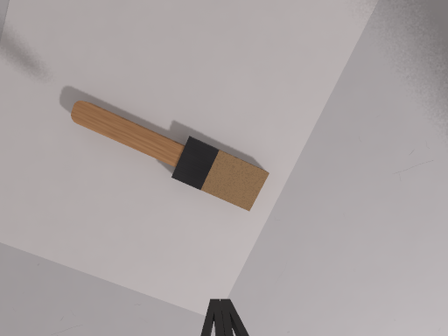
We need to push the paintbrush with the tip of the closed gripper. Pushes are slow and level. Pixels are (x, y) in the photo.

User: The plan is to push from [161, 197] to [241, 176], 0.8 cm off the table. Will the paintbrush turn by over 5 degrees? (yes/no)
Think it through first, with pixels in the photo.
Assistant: In the photo, it goes mostly right.
The center of mass is at [182, 157].
The push's line passes below the center of mass.
Pushing right, below the center of mass, turns it counterclockwise.
Answer: yes
